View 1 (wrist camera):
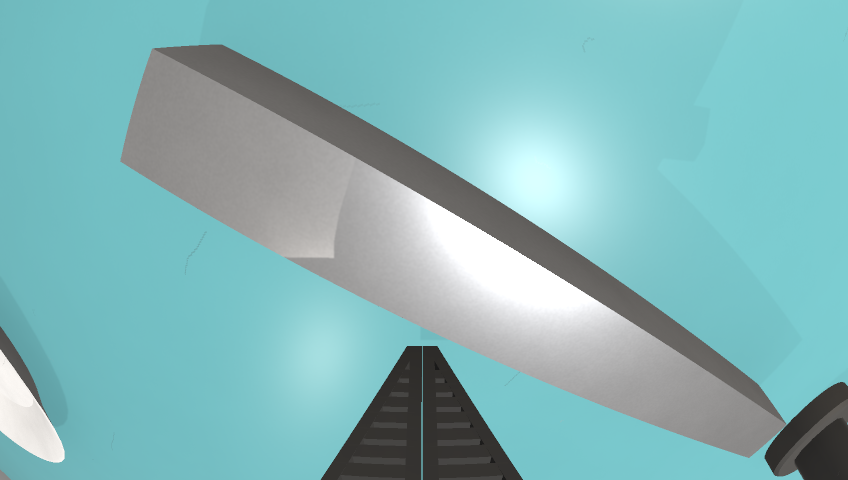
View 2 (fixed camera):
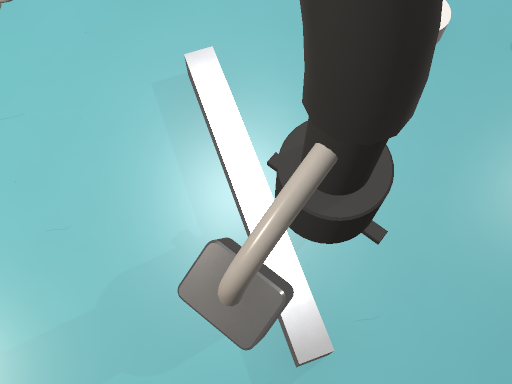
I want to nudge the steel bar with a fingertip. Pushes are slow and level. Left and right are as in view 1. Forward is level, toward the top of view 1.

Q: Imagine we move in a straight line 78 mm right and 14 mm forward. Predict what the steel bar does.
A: It slides along with almost no turn.

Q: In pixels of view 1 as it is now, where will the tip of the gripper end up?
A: [658, 320]
